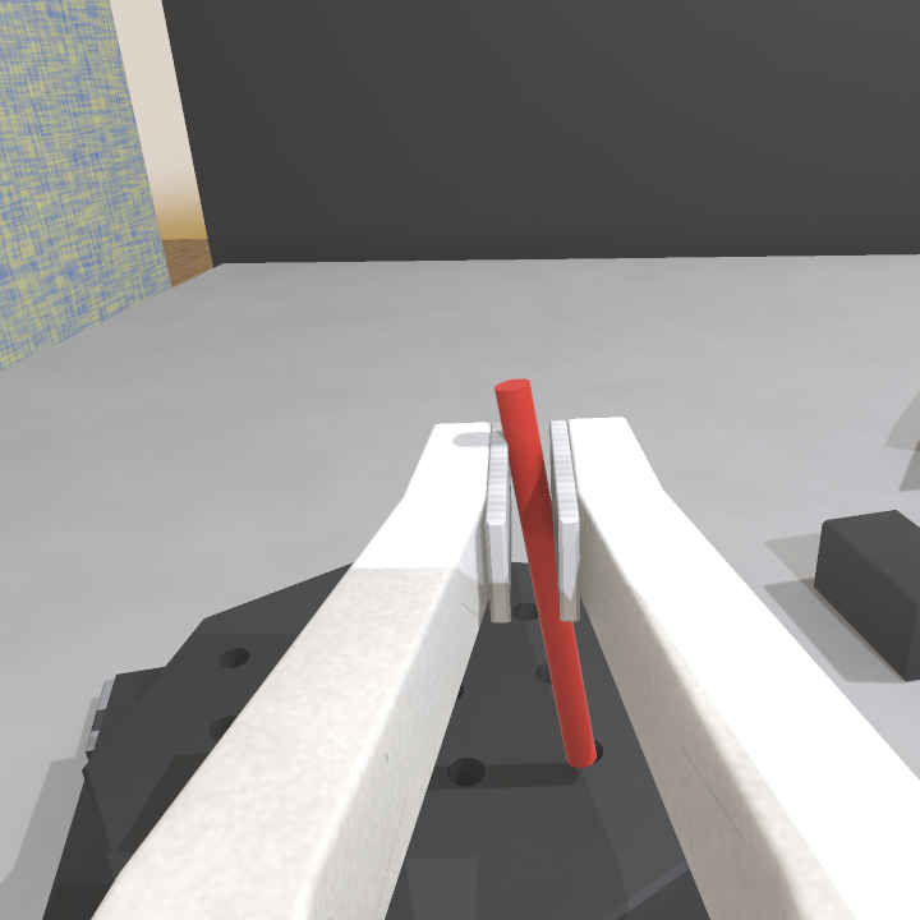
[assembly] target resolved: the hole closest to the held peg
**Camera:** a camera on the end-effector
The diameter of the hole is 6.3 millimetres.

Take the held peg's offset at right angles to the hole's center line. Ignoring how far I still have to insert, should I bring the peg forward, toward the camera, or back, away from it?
I should bring it back.
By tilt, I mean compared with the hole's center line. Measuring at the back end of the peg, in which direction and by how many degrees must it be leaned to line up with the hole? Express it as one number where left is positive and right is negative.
-8°
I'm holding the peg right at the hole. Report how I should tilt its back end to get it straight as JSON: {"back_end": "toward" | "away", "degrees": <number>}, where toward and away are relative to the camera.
{"back_end": "toward", "degrees": 3}
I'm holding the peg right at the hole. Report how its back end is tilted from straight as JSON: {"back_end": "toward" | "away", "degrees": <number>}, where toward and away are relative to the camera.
{"back_end": "away", "degrees": 3}
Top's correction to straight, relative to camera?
3° toward the camera.
